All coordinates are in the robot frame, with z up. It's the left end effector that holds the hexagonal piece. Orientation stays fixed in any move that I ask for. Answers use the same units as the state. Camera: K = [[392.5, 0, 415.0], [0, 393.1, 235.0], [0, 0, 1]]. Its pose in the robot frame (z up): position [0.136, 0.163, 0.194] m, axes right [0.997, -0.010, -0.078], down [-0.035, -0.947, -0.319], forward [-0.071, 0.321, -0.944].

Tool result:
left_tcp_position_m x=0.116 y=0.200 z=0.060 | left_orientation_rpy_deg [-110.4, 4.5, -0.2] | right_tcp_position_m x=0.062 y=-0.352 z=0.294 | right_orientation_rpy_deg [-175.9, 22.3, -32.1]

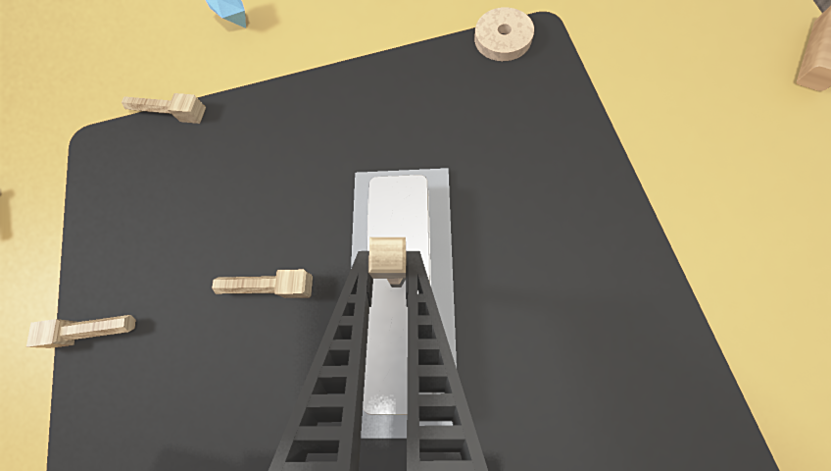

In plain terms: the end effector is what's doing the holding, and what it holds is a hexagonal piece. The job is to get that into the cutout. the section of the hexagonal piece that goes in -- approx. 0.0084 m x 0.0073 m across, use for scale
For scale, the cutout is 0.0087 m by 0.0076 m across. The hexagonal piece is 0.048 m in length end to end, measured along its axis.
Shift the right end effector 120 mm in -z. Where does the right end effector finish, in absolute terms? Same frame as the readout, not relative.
x=0.062 y=-0.352 z=0.174
